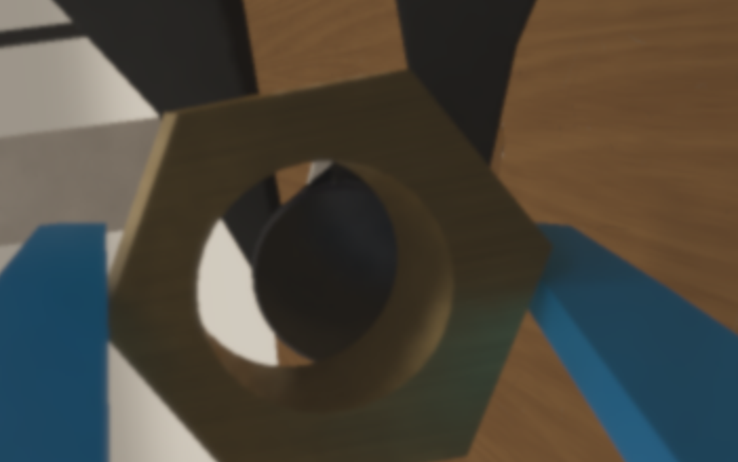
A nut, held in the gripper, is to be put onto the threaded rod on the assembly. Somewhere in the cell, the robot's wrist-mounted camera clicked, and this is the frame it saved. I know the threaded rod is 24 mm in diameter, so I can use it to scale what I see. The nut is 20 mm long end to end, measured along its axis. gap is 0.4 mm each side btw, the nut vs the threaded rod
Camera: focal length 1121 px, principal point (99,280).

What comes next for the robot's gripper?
Tilt the nut's tail end 20 deg left and 5 deg down in the image, pivoting on its leading end. Shift the nut 5.1 mm right and 3.6 mm down in the image. Then guide it straight on.

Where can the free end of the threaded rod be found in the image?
(343,279)

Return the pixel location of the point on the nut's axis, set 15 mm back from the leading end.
(314,280)

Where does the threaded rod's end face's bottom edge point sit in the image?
(339,365)

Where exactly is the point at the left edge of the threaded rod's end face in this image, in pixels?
(255,272)

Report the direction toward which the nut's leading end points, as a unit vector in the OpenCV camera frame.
[0.00, -0.15, 0.99]

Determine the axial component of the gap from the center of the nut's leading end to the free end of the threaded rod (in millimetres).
8.0

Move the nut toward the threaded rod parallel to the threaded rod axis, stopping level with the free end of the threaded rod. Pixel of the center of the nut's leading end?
(302,247)

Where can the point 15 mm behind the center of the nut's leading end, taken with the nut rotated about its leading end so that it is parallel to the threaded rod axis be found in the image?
(262,291)

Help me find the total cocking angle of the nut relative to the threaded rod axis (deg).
21
